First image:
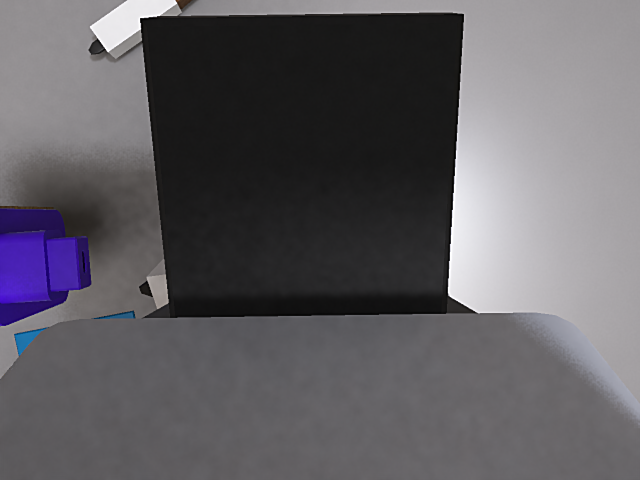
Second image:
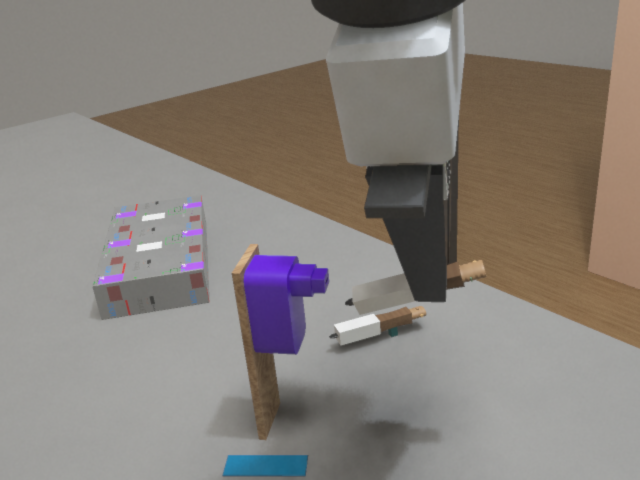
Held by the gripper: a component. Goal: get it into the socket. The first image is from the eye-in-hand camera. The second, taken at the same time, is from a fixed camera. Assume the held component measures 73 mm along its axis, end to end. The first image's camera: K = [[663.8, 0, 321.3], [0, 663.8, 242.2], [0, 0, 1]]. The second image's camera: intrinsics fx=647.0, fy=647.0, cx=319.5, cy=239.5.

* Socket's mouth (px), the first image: [84, 262]
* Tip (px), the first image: [140, 289]
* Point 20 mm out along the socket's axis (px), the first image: [168, 256]
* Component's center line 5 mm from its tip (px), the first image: [158, 287]
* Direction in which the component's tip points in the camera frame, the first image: [-0.96, 0.14, 0.23]
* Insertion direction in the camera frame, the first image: [-1.00, 0.07, -0.04]
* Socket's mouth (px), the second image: [326, 280]
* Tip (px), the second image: [345, 303]
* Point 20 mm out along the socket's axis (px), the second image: [364, 282]
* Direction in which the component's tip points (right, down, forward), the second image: [-0.93, 0.26, 0.25]
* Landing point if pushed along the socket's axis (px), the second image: [324, 302]
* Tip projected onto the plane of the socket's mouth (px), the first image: [97, 292]

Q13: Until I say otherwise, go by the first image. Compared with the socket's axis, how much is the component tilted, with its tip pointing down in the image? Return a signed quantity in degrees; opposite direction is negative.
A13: +4

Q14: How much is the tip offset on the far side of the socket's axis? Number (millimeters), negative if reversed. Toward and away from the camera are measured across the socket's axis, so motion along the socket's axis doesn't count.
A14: +9

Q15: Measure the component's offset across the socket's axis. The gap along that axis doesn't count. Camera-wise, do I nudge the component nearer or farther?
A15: nearer

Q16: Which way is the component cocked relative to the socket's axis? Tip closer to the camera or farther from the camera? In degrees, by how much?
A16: Farther, 16°

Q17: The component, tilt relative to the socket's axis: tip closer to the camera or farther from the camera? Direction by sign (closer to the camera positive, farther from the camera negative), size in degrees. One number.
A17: -16

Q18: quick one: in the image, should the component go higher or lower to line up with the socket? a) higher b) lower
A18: a

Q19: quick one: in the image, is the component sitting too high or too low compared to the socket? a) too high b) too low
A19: b

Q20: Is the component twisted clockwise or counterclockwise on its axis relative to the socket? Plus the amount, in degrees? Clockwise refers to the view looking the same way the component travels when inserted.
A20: Counterclockwise, 19°

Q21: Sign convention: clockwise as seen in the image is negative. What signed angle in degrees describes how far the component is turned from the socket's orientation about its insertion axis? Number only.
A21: 19

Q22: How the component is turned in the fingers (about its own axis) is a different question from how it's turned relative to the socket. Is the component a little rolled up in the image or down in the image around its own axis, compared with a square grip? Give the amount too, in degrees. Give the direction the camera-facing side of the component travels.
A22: Down, 3°

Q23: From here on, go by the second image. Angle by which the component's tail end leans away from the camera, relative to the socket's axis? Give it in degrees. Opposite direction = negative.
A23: -4

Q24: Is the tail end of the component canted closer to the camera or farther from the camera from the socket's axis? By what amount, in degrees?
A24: Closer, 4°
